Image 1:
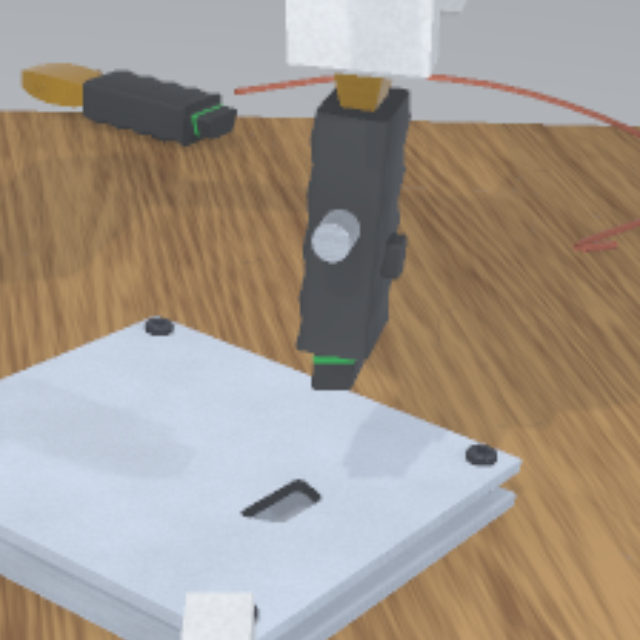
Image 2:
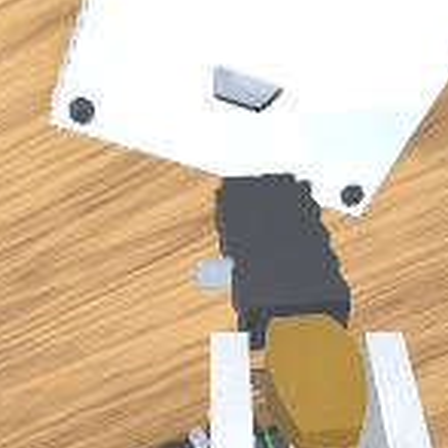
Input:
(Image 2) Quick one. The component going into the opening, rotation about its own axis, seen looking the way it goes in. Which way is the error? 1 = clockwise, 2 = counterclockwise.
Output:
2
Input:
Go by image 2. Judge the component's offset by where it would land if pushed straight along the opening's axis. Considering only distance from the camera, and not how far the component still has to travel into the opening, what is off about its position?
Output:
It is too far from the camera
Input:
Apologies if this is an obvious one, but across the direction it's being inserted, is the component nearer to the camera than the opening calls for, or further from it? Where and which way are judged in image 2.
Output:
further
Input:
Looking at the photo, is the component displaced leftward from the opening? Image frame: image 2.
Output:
Yes
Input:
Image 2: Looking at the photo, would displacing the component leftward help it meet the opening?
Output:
No
